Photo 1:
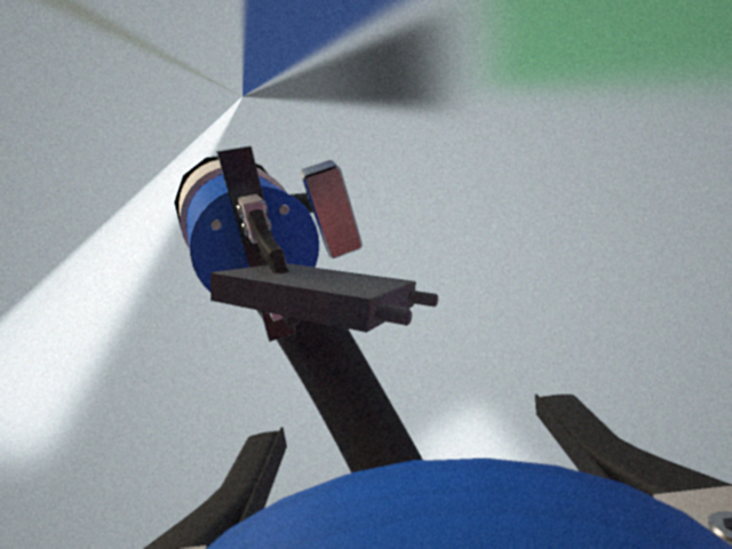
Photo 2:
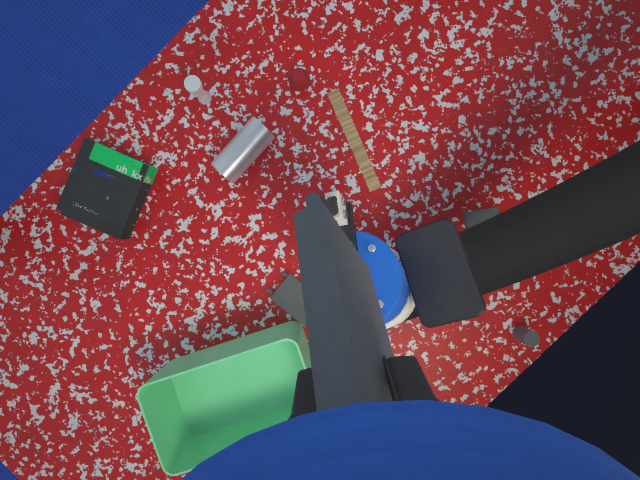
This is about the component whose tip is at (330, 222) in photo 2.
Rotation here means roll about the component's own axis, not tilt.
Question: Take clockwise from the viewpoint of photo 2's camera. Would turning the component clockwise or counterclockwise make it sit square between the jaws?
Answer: Clockwise
